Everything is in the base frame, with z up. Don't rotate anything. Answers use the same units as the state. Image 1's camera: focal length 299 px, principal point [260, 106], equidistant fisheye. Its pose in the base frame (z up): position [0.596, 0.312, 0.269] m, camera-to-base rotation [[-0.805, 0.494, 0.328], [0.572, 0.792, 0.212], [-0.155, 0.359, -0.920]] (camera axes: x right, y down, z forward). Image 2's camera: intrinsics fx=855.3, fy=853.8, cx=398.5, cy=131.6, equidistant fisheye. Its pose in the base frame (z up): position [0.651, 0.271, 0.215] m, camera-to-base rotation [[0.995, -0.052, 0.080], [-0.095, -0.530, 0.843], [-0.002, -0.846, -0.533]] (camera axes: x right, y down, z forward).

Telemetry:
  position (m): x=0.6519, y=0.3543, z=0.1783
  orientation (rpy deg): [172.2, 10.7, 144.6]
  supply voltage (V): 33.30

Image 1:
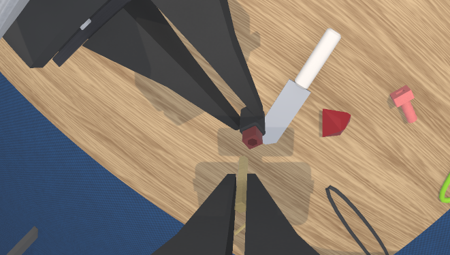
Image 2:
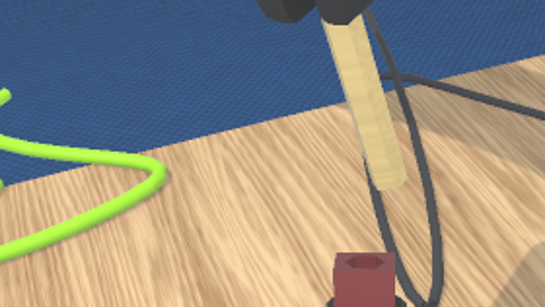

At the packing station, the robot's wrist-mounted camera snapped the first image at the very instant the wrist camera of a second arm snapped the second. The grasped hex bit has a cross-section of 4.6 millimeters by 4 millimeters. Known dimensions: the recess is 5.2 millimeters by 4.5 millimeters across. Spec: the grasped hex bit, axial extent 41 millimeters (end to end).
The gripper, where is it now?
x=0.6519, y=0.3543, z=0.1783
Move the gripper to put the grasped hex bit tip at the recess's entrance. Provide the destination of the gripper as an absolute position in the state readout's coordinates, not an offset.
x=0.6484, y=0.3530, z=0.1667
